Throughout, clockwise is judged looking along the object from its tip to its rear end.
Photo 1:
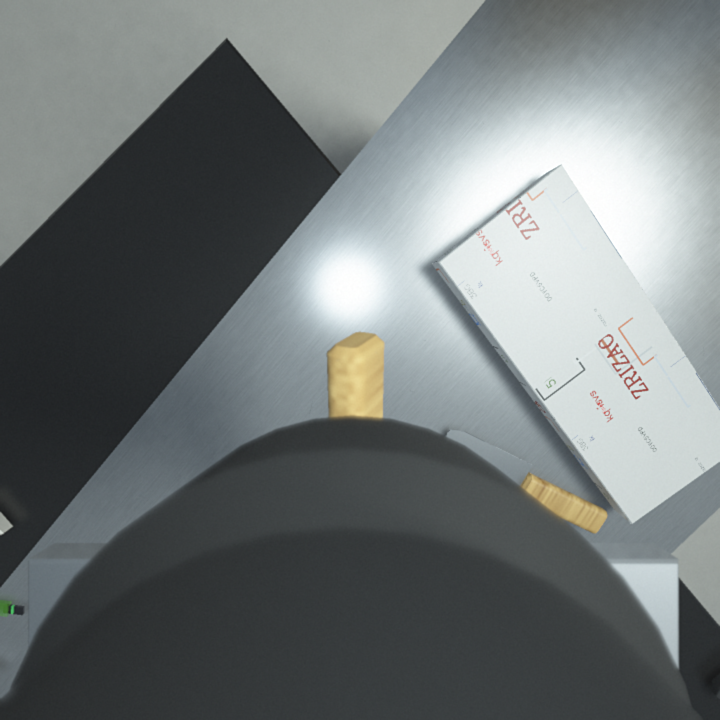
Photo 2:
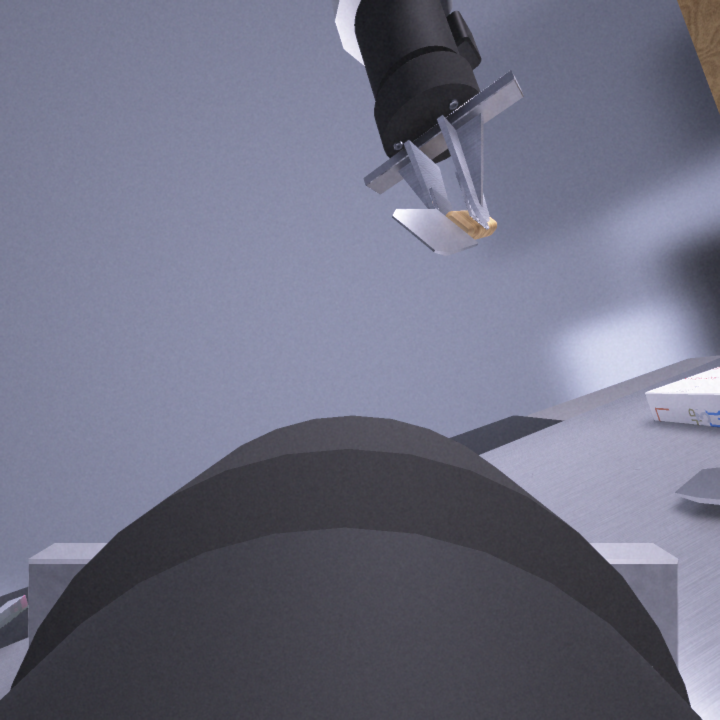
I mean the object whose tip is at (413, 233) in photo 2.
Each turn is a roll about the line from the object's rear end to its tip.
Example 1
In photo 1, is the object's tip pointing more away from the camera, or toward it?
away

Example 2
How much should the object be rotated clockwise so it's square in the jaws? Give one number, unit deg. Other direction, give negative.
26

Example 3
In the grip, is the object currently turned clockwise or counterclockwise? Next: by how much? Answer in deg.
counterclockwise, 26°
